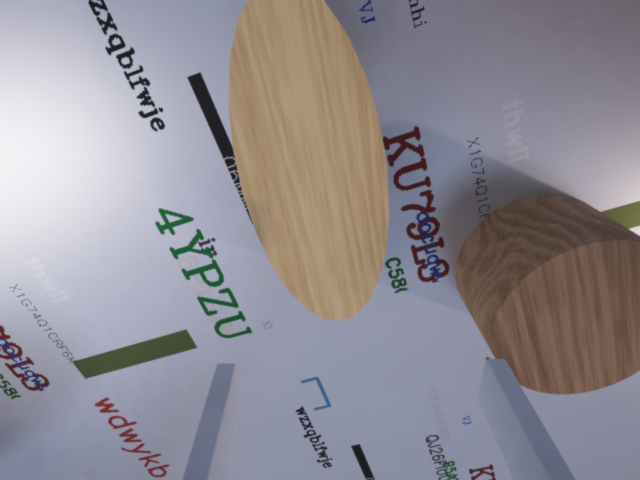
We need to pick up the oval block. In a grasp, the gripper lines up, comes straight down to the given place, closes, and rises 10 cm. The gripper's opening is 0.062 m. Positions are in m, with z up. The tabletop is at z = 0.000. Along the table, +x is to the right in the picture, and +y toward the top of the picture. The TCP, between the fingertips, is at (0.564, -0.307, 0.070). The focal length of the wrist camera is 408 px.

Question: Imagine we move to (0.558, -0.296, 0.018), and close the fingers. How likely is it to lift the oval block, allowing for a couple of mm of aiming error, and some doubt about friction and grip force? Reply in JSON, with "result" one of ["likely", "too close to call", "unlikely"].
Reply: {"result": "likely"}

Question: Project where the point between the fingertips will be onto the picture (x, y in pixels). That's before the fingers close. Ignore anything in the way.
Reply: (328, 250)

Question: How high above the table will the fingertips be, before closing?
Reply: 0.018 m

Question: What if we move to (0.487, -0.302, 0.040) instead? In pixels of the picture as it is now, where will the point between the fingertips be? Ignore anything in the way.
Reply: (107, 299)

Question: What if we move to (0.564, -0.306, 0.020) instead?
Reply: (346, 276)

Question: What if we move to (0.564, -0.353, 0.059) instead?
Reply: (350, 459)

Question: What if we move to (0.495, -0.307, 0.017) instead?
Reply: (159, 274)
